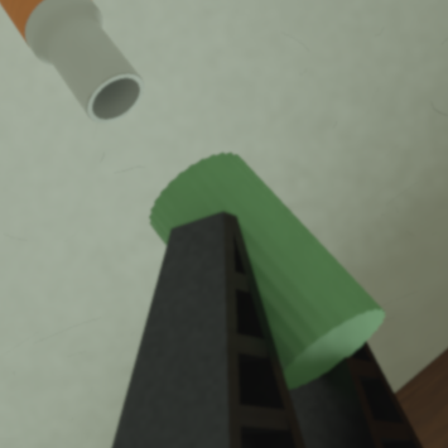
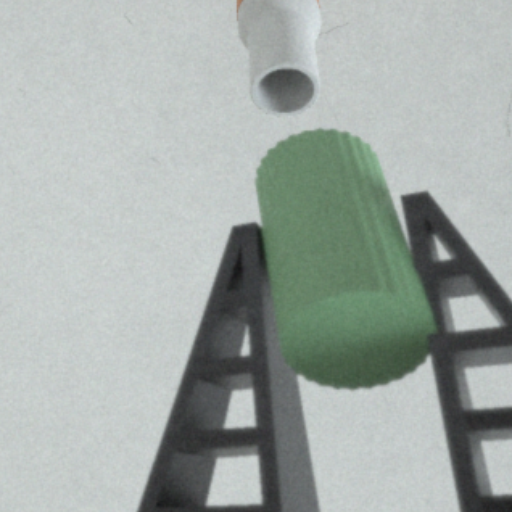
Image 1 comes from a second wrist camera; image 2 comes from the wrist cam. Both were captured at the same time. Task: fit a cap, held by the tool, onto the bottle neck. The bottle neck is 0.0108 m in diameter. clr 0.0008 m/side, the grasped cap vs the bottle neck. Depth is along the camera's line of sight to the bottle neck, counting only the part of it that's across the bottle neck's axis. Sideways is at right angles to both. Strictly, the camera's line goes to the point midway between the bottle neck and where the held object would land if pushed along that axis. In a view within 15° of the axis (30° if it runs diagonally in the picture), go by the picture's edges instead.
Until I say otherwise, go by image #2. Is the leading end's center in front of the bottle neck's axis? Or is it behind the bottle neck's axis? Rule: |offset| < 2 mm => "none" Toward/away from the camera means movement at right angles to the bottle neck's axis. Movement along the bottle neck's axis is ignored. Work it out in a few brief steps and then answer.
Image #2: leading end at (316, 177), bottle neck at (285, 91)
Image #1: leading end at (196, 193), bottle neck at (116, 99)
Let g be the gap along the axis, d the offset away from image #2's camera, and s the offset to the right in image #2
s ≈ 3.1 mm
In image #2 it looks 12.2 mm out along the axis: 0.6 g + 0.8 d - 0.01 s = 12.2
In image #1 it looks 1.3 mm across the axis (right is positive): -0.99 d + 0.15 s = 1.3
Solving: g = 21.5 mm, d = -0.8 mm
Answer: none
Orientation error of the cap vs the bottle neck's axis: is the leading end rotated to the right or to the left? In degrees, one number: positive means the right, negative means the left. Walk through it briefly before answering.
Leading end at (316, 177)
20 mm back along its center line: (343, 283)
If it were straight, that would be at (331, 289)
The difference has a component of 12.6 px to the right
At about 8.74 px/mm, that's 12.6 / 8.74 = 1.4 mm
Its rear end leans asin(1.4 / 20) = 4° that way, so its leading end points to the left
Answer: -4
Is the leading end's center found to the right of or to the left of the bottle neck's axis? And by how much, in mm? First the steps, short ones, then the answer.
Leading end at (316, 177), bottle neck at (285, 91)
Gap along the axis ≈ 21.4 mm
Pushed straight on, it lands at (305, 84)
Its miss has a component of 20.7 px to the right
Scale that way ≈ 6.61 px/mm
Offset = 20.7 / 6.61 = 3.1 mm
Answer: 3.1 mm right
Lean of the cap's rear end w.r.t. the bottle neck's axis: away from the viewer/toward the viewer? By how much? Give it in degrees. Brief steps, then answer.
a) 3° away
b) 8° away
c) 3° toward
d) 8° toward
Leading end at (316, 177)
20 mm back along its center line: (343, 283)
If it were straight, that would be at (331, 289)
The difference has a component of 4.9 px toward the viewer
At about 5.51 px/mm, that's 4.9 / 5.51 = 0.9 mm
Its rear end leans asin(0.9 / 20) = 3° that way, so its leading end points away from the viewer
Answer: c
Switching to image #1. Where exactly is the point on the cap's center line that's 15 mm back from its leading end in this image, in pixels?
(260, 269)
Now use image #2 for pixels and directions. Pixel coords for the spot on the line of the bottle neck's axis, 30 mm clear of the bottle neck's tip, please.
(298, 228)
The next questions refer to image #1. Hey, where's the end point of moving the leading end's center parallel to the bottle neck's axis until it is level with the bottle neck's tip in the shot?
(129, 103)
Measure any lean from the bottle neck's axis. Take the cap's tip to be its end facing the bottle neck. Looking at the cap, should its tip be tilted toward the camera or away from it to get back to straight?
away
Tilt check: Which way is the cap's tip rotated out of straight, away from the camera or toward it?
The tip is rotated 4° toward the camera.
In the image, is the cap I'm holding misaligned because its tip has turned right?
No
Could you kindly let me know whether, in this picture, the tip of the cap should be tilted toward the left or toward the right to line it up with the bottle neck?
The tip should be tilted toward the right.
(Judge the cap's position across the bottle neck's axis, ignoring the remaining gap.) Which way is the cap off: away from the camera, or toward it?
away
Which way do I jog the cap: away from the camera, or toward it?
toward
